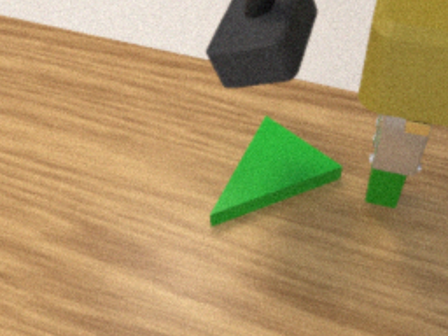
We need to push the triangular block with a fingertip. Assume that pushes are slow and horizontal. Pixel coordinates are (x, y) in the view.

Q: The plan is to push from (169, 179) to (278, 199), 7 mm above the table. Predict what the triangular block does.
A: It slides, and turns counterclockwise by about 50° (seen from above).
